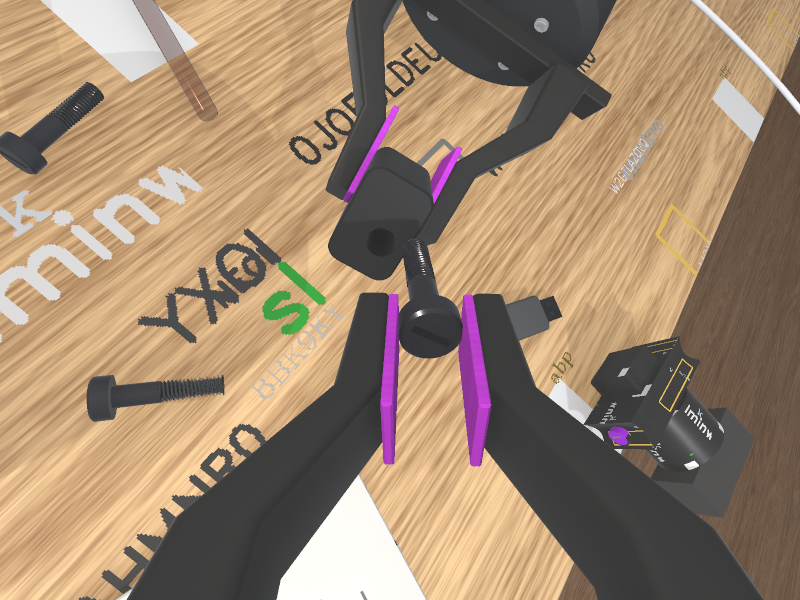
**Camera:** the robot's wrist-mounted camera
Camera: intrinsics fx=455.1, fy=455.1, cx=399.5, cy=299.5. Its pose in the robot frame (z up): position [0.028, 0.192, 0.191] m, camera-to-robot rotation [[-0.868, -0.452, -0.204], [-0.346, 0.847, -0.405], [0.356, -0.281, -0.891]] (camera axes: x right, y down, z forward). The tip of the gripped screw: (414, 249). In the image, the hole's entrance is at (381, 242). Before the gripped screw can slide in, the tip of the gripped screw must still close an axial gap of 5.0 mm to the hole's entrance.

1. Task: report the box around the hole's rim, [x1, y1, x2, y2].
[366, 228, 395, 256]
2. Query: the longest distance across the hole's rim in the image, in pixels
30 px
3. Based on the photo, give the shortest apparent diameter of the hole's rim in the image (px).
28 px
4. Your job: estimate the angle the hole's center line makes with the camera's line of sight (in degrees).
20°
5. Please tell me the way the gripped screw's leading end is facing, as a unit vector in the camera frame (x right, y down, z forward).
[-0.07, -0.58, 0.82]
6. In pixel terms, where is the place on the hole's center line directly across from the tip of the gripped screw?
(380, 248)
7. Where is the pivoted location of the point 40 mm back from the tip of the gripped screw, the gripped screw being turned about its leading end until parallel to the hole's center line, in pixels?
(414, 312)
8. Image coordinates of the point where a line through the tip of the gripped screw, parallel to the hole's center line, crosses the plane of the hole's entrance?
(414, 243)
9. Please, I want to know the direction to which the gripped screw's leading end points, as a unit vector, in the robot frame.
[0.15, -0.79, -0.59]
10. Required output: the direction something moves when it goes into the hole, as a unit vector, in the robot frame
[0.00, -0.76, -0.65]
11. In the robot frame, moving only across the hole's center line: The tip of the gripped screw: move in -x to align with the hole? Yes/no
No
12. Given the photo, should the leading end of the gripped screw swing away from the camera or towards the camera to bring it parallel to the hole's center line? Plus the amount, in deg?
Away, 7°
